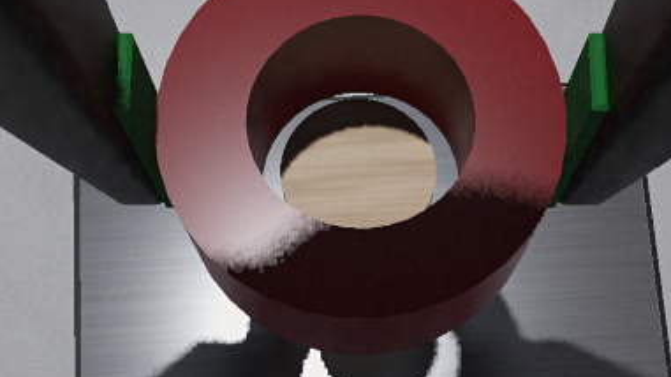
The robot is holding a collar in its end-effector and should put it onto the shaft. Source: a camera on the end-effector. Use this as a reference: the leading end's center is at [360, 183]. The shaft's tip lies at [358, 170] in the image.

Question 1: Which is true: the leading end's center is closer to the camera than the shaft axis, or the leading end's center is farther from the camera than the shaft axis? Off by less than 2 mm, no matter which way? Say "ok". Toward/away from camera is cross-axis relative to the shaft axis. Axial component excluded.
closer
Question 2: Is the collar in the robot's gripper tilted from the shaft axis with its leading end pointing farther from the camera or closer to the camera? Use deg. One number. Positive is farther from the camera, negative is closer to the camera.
0
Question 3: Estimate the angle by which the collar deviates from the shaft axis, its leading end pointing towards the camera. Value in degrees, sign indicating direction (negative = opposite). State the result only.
0
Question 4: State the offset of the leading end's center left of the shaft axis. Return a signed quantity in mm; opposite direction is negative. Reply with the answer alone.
-0.4
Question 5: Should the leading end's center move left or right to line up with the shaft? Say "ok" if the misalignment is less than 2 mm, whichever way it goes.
ok
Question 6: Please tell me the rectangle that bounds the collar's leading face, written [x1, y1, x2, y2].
[185, 24, 536, 354]
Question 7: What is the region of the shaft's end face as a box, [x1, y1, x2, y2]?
[280, 98, 436, 245]
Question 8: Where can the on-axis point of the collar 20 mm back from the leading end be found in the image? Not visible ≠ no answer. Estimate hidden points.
[360, 124]
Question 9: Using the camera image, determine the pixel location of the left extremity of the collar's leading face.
[184, 184]
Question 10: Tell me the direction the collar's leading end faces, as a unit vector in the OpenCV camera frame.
[0.00, 0.19, 0.98]
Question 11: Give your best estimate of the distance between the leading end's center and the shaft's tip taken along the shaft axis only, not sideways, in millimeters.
1.1 mm
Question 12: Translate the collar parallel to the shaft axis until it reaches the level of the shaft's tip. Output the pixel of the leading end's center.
[360, 186]
